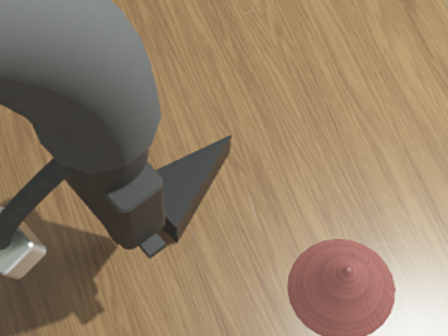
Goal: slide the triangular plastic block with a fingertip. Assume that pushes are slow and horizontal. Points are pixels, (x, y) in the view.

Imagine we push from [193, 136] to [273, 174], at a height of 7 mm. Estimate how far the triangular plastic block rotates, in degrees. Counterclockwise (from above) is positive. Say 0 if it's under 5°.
-26
